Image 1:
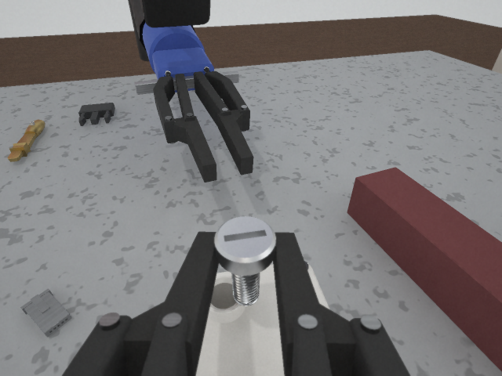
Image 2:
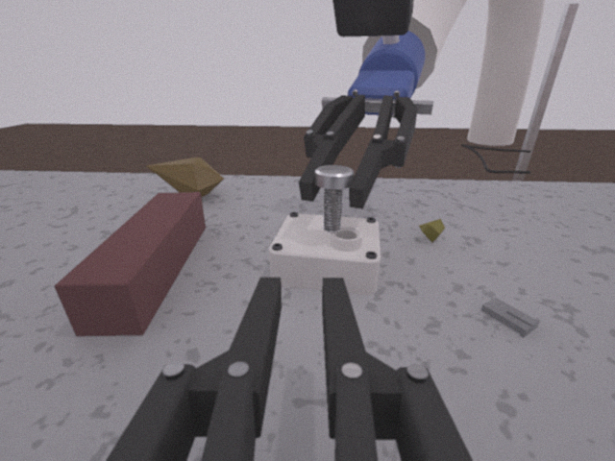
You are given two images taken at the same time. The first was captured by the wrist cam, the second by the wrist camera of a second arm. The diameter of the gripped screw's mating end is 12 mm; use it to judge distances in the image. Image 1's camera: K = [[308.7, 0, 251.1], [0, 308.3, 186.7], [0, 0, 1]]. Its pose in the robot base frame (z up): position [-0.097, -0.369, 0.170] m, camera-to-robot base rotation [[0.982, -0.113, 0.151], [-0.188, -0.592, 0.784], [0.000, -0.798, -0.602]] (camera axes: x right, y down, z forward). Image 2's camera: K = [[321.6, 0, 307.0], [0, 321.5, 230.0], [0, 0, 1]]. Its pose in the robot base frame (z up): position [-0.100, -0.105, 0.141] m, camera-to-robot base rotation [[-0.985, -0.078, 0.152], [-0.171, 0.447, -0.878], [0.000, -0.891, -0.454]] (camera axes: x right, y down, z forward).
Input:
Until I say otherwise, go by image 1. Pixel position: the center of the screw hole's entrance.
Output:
(223, 293)
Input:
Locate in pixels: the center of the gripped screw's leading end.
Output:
(246, 294)
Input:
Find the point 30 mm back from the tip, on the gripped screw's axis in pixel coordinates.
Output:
(245, 251)
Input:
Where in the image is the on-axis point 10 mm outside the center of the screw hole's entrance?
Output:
(222, 279)
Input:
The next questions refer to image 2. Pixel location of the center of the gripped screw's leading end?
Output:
(331, 229)
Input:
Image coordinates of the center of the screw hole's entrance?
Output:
(346, 232)
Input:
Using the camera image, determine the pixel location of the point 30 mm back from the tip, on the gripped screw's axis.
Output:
(333, 183)
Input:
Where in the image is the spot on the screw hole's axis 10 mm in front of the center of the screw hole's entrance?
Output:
(347, 218)
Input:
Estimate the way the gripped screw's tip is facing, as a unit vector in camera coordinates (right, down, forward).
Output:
[-0.01, 0.90, 0.43]
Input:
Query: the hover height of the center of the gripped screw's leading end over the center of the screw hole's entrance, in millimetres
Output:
0.3 mm
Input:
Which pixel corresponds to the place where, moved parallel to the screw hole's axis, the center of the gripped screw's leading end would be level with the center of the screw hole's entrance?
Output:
(331, 229)
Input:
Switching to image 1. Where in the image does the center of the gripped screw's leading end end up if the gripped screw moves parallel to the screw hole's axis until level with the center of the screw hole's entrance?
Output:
(246, 294)
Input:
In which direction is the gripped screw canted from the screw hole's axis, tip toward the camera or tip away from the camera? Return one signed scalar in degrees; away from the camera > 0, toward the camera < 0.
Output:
1.8
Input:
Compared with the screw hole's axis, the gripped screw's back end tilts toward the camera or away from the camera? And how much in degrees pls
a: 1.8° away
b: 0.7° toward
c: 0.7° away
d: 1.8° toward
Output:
d
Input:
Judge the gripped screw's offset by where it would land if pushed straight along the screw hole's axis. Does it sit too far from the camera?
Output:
No.
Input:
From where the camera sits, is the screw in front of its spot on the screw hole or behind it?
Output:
in front
